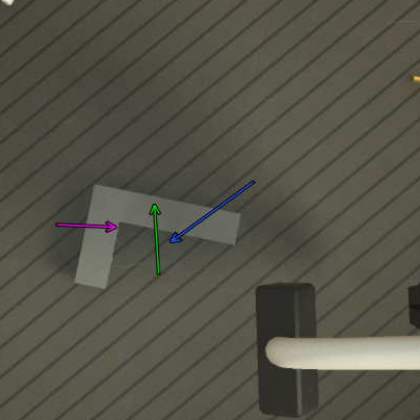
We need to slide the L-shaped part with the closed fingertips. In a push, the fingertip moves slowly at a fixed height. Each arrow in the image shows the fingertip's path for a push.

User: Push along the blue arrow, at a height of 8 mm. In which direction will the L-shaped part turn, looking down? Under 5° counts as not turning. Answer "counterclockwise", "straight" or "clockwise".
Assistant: clockwise
